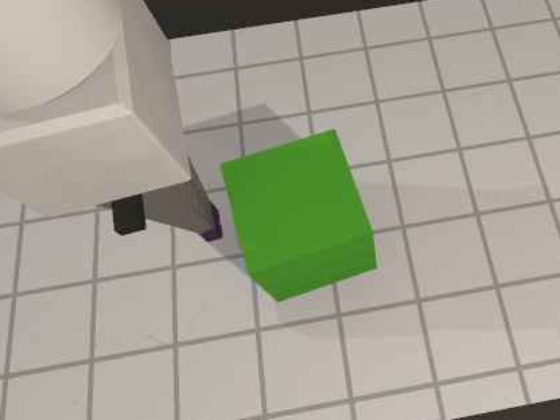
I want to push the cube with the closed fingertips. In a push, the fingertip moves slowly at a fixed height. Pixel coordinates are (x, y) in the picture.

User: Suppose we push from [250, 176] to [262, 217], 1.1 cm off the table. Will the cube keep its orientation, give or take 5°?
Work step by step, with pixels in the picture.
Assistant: In the picture, it goes mostly down.
The center of mass is at [304, 220]. Projected to the push's height, it's at [310, 232].
The push's line passes left of the center of mass.
Pushing down, left of the center of mass, turns it counterclockwise.
Answer: No
